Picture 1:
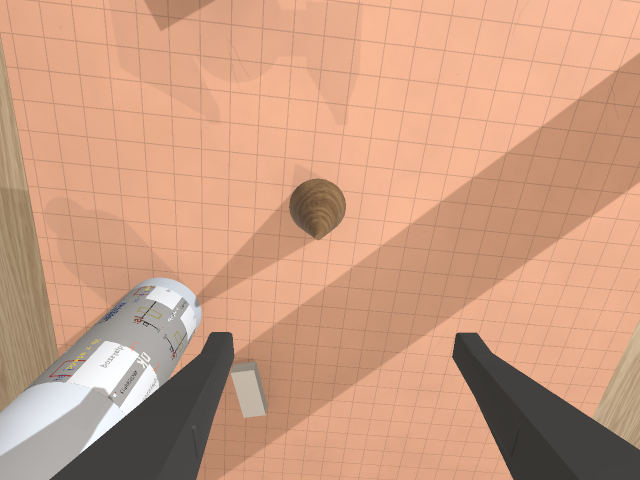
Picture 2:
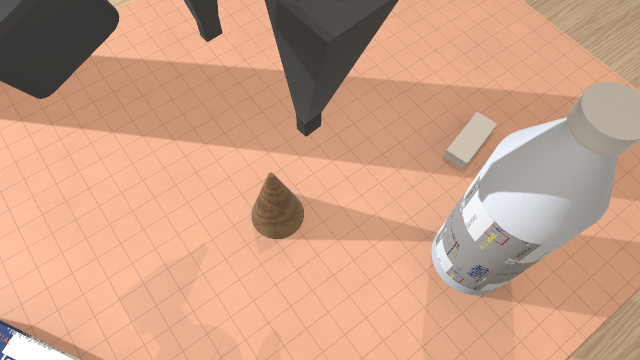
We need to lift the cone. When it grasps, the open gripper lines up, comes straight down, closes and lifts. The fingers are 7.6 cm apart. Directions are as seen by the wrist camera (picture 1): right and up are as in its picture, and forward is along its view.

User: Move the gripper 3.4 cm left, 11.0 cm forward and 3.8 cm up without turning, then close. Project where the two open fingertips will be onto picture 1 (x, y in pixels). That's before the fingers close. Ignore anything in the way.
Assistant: (223, 237) and (338, 238)

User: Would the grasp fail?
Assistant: Yes.

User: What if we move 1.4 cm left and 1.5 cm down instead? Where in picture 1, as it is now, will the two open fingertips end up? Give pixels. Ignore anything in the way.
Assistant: (193, 388) and (413, 387)
